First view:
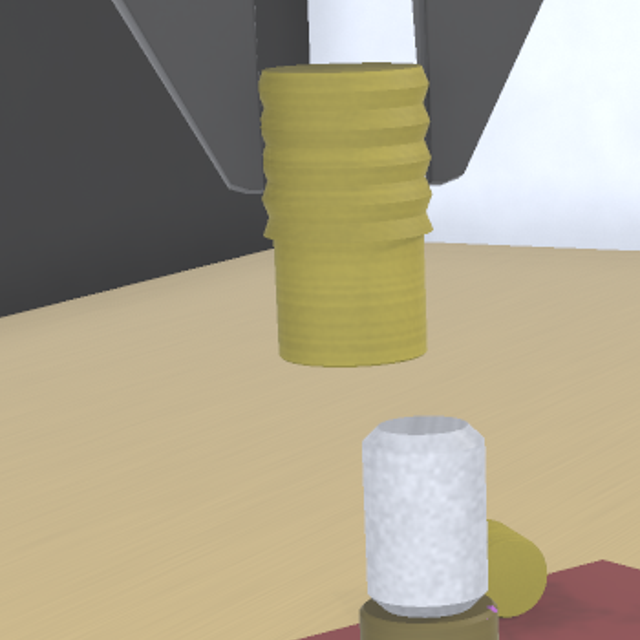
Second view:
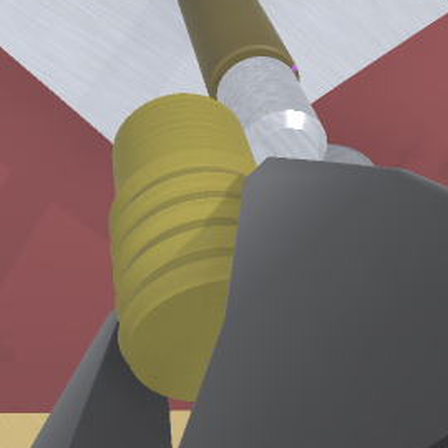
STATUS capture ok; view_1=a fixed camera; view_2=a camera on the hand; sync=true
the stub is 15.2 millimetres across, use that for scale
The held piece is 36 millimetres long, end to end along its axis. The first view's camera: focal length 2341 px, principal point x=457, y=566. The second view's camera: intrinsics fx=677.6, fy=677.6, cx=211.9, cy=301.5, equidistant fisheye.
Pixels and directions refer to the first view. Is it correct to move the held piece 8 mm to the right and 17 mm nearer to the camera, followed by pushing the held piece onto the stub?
Yes. It's already straight, so go ahead.
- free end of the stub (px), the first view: x=422, y=425
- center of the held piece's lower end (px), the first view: x=353, y=354
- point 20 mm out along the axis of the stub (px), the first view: x=417, y=262
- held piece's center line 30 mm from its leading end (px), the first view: x=344, y=118
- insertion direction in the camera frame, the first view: [0.03, 0.96, 0.27]
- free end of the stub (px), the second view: x=285, y=157
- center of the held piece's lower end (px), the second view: x=179, y=150
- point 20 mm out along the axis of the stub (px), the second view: x=319, y=239
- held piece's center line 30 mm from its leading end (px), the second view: x=213, y=303
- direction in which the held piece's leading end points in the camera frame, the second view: [-0.16, -0.73, 0.67]
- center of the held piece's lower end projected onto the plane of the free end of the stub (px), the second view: x=174, y=128
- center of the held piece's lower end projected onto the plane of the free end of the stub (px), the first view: x=355, y=400
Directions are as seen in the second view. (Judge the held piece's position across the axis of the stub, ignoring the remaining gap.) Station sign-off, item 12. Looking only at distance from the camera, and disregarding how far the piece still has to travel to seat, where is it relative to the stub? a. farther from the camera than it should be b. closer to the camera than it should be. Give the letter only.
b
